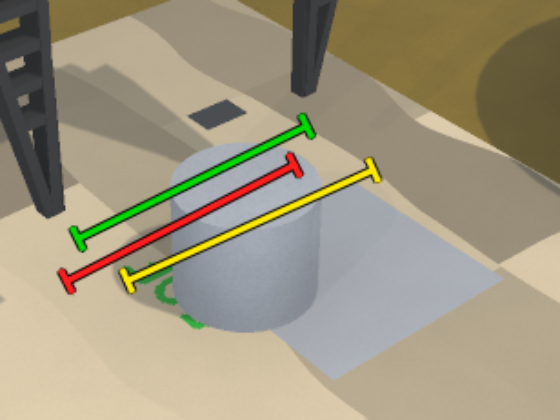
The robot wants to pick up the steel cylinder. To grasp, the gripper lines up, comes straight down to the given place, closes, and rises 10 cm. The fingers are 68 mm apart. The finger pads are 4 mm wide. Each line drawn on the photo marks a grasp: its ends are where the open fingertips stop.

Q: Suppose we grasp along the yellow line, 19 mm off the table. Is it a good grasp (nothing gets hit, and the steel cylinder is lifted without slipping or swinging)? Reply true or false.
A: true
